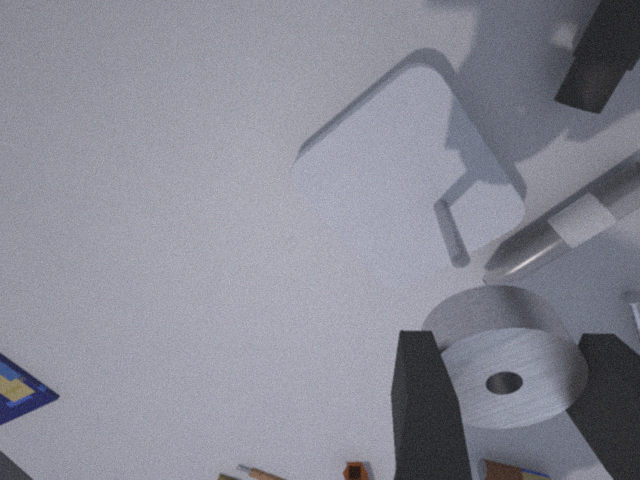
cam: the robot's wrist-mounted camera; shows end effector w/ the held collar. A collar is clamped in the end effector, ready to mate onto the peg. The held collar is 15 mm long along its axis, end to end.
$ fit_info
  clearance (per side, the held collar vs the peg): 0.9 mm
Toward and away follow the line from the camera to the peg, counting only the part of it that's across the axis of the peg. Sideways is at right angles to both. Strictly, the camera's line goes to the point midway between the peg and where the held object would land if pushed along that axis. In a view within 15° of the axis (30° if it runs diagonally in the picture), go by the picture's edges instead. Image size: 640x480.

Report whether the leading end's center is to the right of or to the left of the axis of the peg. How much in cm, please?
0.0 cm

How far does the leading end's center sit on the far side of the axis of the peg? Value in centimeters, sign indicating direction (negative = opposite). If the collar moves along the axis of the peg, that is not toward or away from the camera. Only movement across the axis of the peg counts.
0.1
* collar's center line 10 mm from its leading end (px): (498, 366)
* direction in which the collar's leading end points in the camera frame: [0.10, -0.51, 0.85]
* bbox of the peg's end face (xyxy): [451, 253, 470, 268]
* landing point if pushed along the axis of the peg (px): (460, 262)
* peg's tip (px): (460, 260)
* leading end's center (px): (486, 336)
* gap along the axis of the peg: 3.5 cm
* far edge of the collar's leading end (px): (502, 378)
